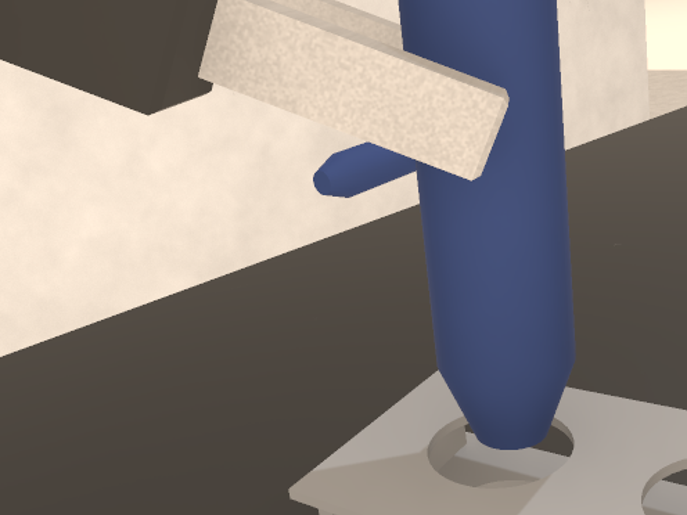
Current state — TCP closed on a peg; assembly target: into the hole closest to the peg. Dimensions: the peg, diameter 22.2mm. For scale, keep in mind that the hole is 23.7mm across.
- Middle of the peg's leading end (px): (511, 431)
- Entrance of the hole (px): (499, 445)
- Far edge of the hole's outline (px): (496, 408)
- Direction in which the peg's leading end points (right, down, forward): [0.11, 0.95, 0.30]
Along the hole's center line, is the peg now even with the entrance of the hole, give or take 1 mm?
Yes
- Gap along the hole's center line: 0.4 mm
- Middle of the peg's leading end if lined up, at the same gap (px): (499, 443)
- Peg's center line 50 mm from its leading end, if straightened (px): (478, 133)
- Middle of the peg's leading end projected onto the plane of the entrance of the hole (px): (511, 433)
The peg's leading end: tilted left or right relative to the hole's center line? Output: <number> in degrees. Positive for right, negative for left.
-1.5
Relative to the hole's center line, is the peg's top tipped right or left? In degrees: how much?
Right, 1.5°
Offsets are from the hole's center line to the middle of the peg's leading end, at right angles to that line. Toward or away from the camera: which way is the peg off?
Away from the camera
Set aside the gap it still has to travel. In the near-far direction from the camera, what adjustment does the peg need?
Move it nearer the camera.
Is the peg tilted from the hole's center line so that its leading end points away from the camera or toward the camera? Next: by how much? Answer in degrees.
Toward, 2.3°
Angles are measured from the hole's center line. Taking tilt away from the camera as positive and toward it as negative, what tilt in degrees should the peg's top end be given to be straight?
-2.3°
